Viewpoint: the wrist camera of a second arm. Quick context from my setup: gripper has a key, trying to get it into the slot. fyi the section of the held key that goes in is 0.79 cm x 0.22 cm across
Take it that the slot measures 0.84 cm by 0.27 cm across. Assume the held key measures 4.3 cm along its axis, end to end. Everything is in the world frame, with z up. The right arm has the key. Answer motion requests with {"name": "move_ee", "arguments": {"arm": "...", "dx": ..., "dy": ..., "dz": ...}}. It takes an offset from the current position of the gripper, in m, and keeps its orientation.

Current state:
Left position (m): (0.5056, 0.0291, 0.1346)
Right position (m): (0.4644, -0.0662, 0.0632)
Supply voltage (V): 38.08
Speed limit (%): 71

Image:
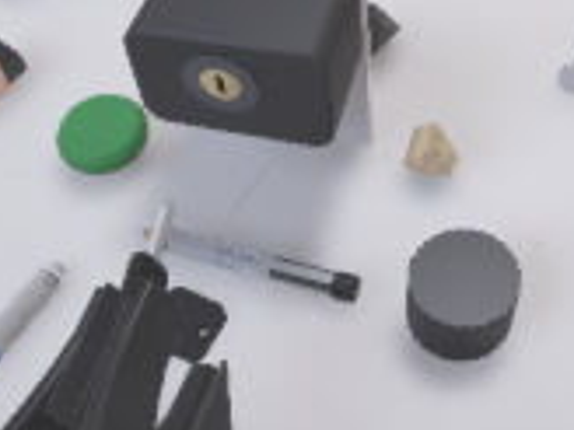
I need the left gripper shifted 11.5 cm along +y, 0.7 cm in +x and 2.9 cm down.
{"name": "move_ee", "arguments": {"arm": "left", "dx": 0.0070, "dy": 0.1150, "dz": -0.0290}}
